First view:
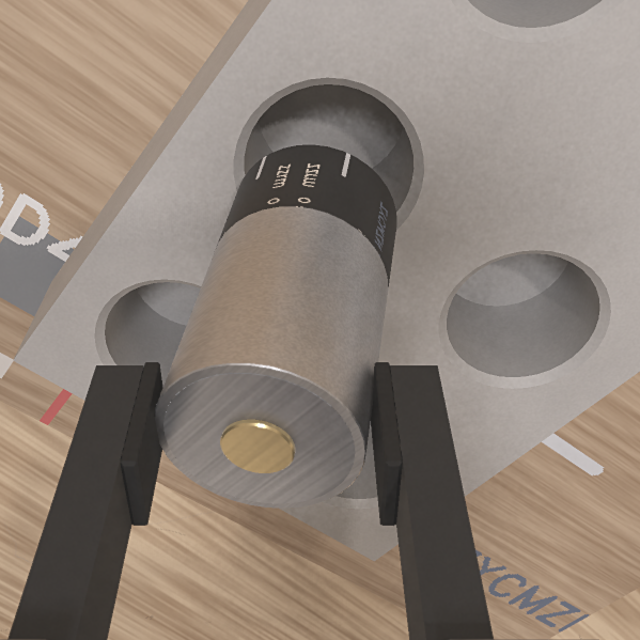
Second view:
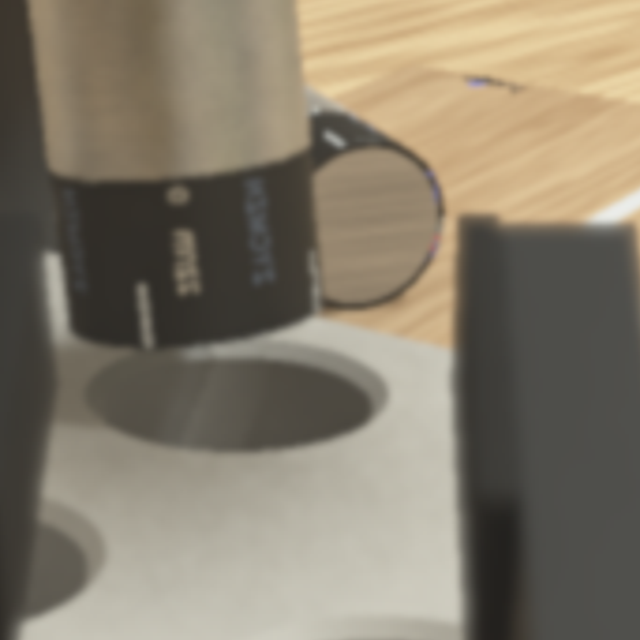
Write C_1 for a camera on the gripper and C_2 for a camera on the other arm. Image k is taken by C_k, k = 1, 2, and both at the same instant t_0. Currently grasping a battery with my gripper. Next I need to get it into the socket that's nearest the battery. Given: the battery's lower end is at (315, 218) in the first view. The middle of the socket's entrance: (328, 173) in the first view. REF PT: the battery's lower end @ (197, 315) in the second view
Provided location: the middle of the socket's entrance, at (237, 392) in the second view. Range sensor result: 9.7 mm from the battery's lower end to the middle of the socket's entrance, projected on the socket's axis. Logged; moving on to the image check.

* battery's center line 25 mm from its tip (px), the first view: (295, 296)
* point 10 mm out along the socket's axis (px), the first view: (327, 196)
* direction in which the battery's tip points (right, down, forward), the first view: [0.15, -0.72, 0.68]
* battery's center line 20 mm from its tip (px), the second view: (180, 162)
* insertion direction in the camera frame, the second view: [-0.02, 0.93, 0.36]
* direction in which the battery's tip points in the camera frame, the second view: [0.08, 0.96, 0.26]
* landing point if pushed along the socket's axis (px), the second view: (197, 386)
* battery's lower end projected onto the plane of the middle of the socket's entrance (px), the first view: (317, 195)
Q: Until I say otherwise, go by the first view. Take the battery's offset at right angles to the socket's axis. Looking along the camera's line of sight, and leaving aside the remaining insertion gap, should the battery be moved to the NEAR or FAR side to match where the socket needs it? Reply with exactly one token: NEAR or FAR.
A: NEAR
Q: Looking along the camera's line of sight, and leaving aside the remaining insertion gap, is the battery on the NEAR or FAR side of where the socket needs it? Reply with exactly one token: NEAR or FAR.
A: FAR
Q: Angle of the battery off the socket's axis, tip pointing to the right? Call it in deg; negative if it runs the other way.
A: 6
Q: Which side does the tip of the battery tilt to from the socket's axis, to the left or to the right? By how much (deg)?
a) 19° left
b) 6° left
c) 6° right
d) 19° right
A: c
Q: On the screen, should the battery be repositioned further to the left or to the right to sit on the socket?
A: It should be repositioned further to the right.
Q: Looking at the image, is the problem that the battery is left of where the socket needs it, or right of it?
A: It's left of it.
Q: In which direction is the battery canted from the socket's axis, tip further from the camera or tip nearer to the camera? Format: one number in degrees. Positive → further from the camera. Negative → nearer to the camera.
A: -6
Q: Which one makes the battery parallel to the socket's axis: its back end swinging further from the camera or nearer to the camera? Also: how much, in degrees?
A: nearer, 6°
